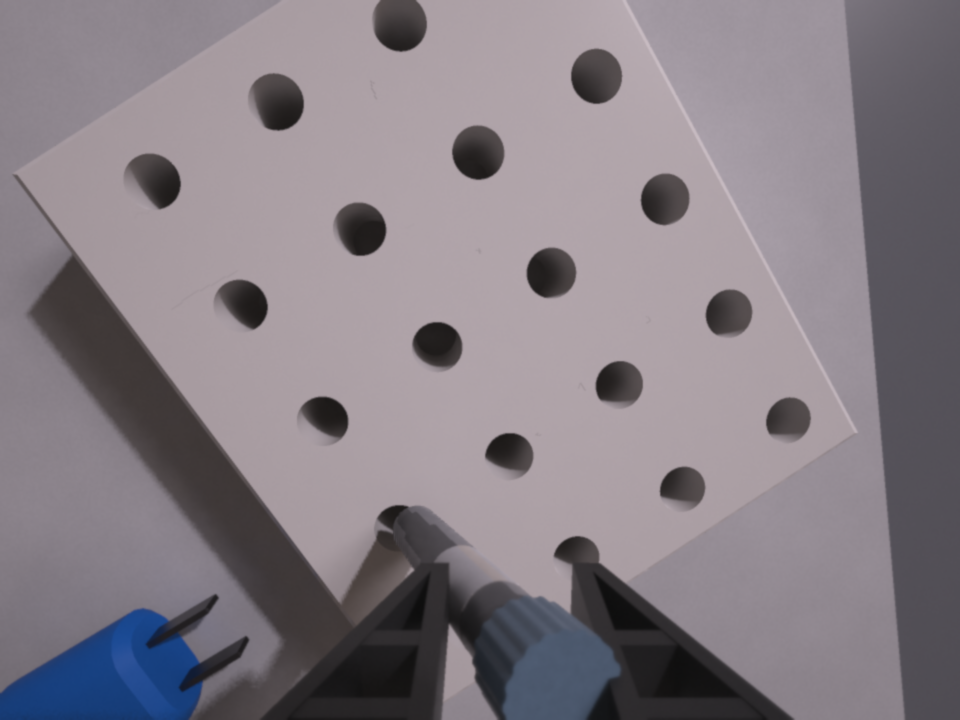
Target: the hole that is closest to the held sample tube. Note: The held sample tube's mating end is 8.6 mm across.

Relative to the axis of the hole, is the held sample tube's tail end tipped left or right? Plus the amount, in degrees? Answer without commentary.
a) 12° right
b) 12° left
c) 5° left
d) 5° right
a
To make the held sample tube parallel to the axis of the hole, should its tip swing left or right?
right
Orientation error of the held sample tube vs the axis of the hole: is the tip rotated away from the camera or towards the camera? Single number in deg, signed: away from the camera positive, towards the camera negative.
12
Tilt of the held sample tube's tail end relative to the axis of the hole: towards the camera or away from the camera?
towards
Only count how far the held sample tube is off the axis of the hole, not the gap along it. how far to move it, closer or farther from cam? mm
farther, 2.1 mm
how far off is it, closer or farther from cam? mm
closer, 2.1 mm
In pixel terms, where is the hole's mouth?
(399, 528)
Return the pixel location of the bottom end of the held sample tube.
(415, 528)
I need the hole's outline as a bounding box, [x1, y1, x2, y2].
[374, 504, 423, 551]
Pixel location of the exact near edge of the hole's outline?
(401, 504)
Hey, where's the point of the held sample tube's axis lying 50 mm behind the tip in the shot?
(513, 639)
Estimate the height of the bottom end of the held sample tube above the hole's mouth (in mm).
4.1 mm
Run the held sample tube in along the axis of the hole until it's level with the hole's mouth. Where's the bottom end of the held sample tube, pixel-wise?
(415, 519)
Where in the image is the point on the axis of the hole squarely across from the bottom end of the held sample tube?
(397, 537)
